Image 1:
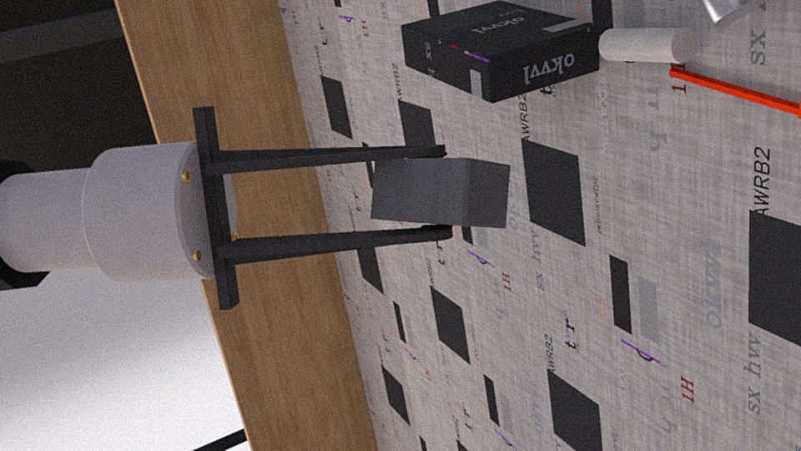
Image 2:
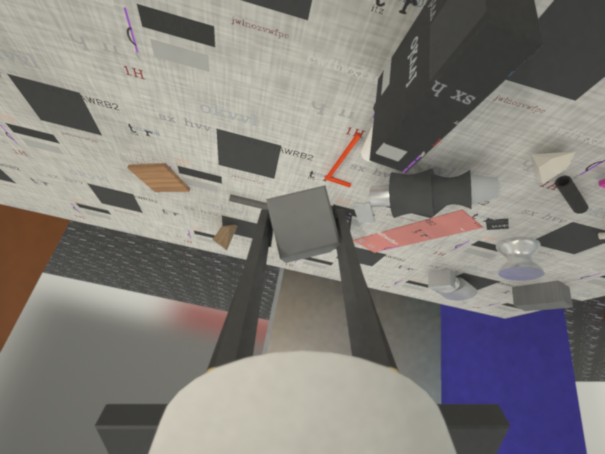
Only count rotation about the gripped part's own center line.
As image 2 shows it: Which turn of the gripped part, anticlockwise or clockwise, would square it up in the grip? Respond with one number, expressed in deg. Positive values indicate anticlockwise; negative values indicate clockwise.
-14
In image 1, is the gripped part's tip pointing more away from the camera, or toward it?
Toward
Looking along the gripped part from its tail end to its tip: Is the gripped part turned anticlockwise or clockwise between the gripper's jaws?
Anticlockwise
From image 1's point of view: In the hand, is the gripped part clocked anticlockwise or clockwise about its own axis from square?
Clockwise
